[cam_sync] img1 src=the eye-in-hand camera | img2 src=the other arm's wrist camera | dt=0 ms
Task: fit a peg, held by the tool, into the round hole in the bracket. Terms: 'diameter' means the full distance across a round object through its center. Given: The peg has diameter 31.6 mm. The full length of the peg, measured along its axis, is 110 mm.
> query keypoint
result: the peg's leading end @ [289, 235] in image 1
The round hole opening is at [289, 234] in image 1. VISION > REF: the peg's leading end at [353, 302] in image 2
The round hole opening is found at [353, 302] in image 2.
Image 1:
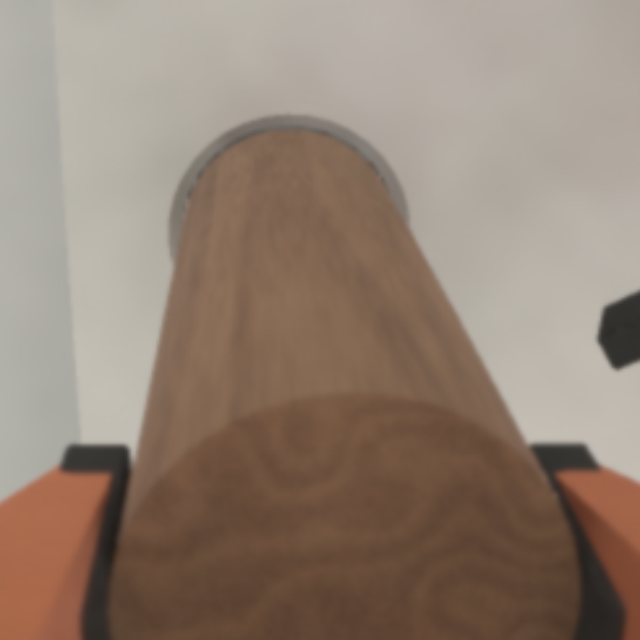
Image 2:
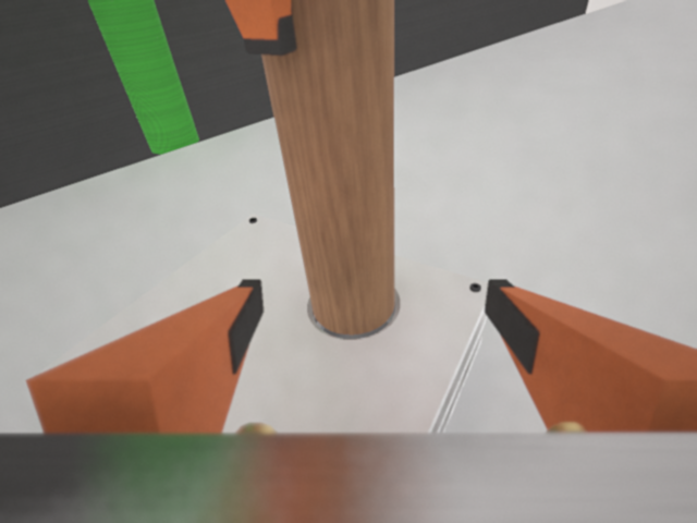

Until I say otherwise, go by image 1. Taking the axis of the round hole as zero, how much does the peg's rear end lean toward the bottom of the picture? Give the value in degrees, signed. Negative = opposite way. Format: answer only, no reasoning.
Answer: 0
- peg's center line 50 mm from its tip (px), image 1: [305, 338]
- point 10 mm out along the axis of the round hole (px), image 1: [292, 251]
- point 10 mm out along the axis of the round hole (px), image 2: [351, 283]
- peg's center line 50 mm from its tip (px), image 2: [341, 186]
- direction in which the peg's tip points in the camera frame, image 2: [0.08, 0.77, 0.64]
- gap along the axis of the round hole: 0.0003 m
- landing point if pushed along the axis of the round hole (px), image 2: [353, 302]
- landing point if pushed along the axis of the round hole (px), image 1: [289, 235]
